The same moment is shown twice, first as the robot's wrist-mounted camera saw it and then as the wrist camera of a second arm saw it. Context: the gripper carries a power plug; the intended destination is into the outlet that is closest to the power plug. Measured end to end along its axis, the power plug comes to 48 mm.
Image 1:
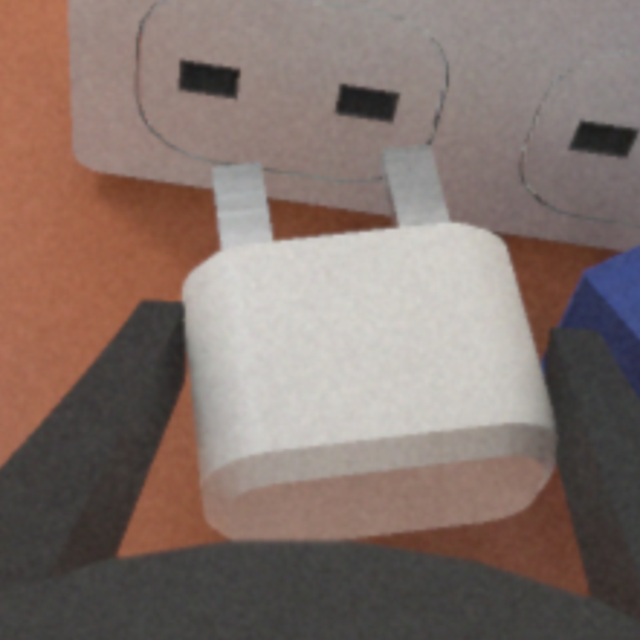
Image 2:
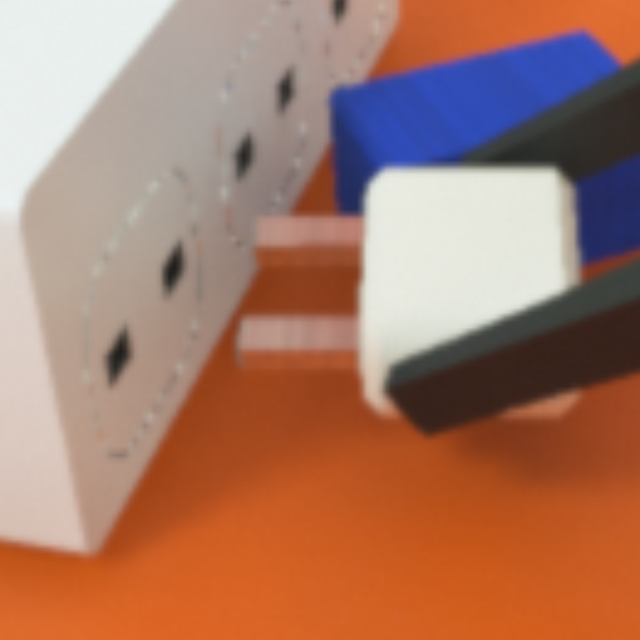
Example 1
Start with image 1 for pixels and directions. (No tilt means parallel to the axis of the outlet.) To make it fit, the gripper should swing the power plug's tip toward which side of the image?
Right
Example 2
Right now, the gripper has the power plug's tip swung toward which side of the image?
Left
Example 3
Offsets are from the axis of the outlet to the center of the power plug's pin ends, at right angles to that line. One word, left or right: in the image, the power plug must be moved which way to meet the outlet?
left
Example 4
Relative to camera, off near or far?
Near
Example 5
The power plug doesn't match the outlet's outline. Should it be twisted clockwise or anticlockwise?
clockwise
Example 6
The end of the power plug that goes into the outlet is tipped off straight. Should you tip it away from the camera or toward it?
away
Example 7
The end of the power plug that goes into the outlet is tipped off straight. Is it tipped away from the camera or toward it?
toward
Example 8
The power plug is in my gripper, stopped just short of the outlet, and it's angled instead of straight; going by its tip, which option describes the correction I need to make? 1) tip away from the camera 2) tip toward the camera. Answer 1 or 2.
1
